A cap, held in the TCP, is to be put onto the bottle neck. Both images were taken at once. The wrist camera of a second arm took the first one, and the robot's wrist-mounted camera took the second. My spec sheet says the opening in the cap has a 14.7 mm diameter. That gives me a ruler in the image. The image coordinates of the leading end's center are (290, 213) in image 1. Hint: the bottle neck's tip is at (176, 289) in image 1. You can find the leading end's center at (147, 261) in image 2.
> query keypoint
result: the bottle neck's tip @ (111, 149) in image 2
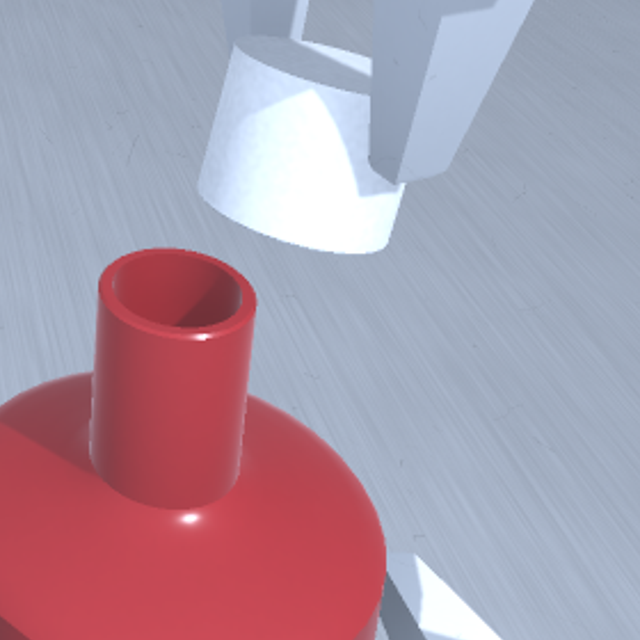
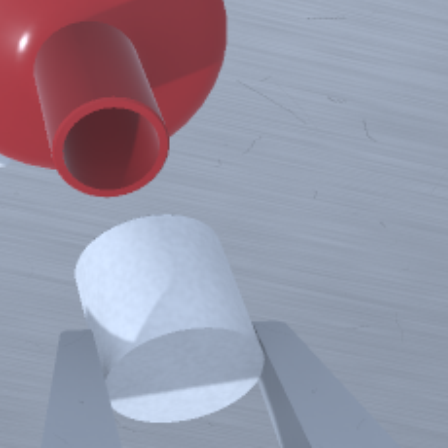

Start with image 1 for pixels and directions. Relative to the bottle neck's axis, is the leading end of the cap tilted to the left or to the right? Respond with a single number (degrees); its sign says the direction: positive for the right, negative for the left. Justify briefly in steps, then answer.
Leading end at (290, 213)
10 mm back along its center line: (318, 112)
If it were straight, that would be at (301, 117)
The difference has a component of 17.9 px to the right
At about 11.69 px/mm, that's 17.9 / 11.69 = 1.5 mm
Its back end leans asin(1.5 / 10) = 9° that way, so its leading end points to the left
Answer: -9
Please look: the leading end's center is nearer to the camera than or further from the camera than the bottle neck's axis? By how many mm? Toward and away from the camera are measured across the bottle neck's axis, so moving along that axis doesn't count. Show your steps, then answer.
Image 1: leading end at (290, 213), bottle neck at (176, 289)
Image 2: leading end at (147, 261), bottle neck at (111, 149)
Let g be the gap along the axis, d the offset away from image 1's camera, and s the offset to the right in image 1
s ≈ 9.1 mm
In image 1 it looks 8.1 mm out along the axis: 0.83 g + 0.56 d - 0.03 s = 8.1
In image 2 it looks 0.2 mm across the axis (right is positive): 0.63 d - 0.78 s = 0.2
Solving: g = 2.3 mm, d = 11.6 mm
Answer: 11.6 mm further
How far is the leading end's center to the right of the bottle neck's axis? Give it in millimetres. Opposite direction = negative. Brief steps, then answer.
Leading end at (290, 213), bottle neck at (176, 289)
Gap along the axis ≈ 2.3 mm
Pushed straight on, it lands at (287, 234)
Its miss has a component of 105.1 px to the right
Scale that way ≈ 11.56 px/mm
Offset = 105.1 / 11.56 = 9.1 mm
Answer: 9.1
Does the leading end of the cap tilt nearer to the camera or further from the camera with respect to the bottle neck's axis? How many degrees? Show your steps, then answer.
If it were straight, the cap would be seen about 60° from end-on
It's seen about 72° from end-on
Its back end leans 72 - 60 = 12° further from the camera, so its leading end points nearer to the camera
Answer: 12° nearer
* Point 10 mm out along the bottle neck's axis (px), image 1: (184, 188)
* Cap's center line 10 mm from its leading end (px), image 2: (172, 338)
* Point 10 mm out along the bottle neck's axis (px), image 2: (127, 204)
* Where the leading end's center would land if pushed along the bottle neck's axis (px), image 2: (143, 248)
